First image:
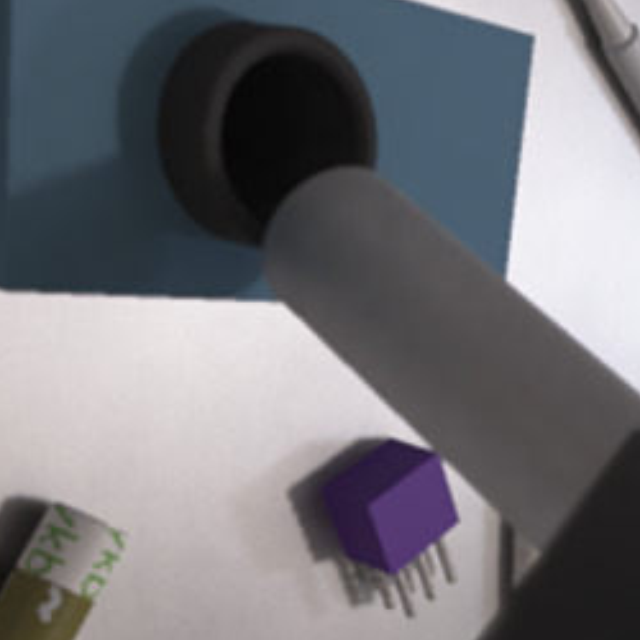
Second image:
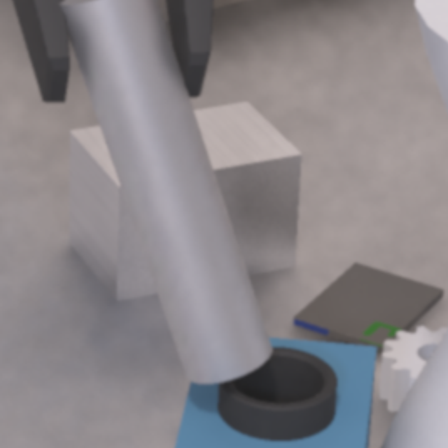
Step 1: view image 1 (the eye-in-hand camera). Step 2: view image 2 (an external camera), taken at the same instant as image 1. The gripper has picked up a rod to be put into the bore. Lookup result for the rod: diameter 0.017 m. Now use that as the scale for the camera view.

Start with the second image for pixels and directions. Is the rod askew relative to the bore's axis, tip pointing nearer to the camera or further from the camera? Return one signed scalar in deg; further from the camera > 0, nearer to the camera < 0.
-7
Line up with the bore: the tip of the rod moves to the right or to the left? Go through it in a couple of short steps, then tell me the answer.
Tip at x=229, y=361, bore at x=278, y=376
Gap along the axis ≈ 4.0 mm
Pushed straight in, it lands at x=228, y=379
Its miss has a component of 49.8 px to the left
Scale that way ≈ 5.28 px/mm
Offset = 49.8 / 5.28 = 9.4 mm
Final answer: right
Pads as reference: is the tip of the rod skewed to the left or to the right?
right
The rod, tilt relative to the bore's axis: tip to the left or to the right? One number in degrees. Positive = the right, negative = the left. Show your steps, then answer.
Tip at x=229, y=361
50 mm back along its center line: x=147, y=120
If it were straight, that would be at x=239, y=122
The difference has a component of 93.4 px to the left
At about 5.57 px/mm, that's 93.4 / 5.57 = 16.8 mm
Its rear end leans asin(16.8 / 50) = 20° that way, so its tip points to the right
Final answer: 20
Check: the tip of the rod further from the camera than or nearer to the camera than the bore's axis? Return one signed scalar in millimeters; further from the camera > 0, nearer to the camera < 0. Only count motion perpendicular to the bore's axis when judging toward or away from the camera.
-2.0
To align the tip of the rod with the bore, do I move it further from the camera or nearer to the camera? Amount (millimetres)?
2.0 mm further
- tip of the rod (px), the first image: x=336, y=242
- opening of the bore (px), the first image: x=297, y=143
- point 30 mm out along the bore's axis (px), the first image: x=513, y=182
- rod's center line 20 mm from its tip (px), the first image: x=445, y=341
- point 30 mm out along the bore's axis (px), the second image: x=286, y=237
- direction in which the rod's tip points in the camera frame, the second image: [0.29, 0.89, 0.36]
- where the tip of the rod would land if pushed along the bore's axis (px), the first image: x=311, y=237
